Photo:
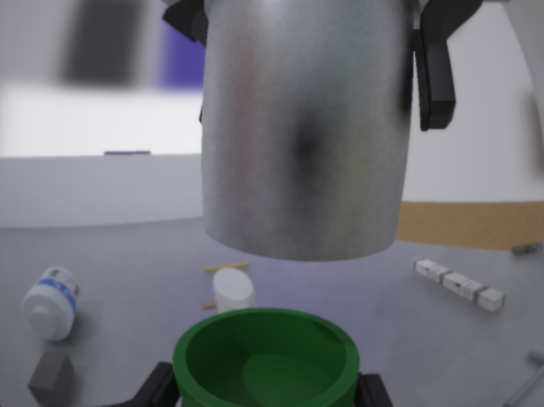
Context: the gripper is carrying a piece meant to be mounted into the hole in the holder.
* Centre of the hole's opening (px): (265, 350)
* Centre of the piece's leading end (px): (299, 227)
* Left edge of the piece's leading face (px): (207, 220)
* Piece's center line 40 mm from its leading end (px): (311, 33)
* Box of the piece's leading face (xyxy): [203, 209, 394, 261]
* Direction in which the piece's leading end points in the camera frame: [-0.06, 1.00, -0.03]
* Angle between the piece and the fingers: 11.6°
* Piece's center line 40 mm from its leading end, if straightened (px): (302, 34)
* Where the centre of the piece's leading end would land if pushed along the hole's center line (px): (296, 358)

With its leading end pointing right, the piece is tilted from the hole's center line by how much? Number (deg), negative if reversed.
-2.6

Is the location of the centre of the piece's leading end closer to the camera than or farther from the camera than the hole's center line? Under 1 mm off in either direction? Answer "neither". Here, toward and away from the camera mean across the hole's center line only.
Closer
